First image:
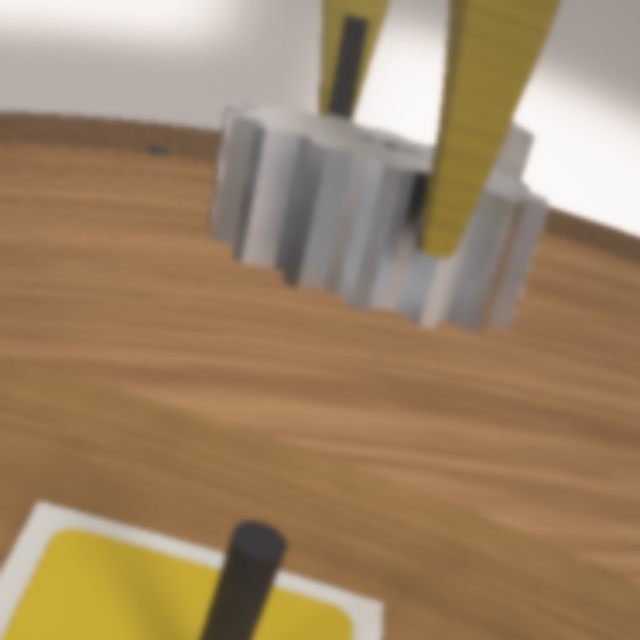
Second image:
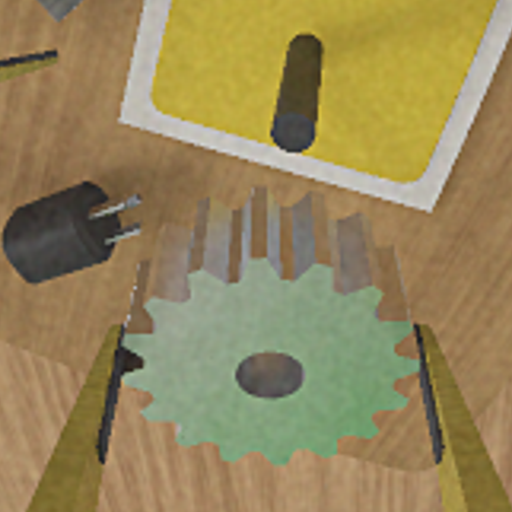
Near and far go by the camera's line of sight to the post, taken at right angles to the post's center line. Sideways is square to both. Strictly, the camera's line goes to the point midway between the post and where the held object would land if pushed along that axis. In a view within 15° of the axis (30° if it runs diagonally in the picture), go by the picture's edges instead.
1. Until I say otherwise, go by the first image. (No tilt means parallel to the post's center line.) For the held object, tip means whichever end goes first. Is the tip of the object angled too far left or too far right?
Too far right
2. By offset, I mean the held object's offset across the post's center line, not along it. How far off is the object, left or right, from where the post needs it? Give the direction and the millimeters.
3.2 mm right
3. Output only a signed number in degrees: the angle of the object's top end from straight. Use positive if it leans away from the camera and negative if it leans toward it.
5
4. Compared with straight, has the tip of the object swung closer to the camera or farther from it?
closer
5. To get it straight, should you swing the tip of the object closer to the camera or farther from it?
farther
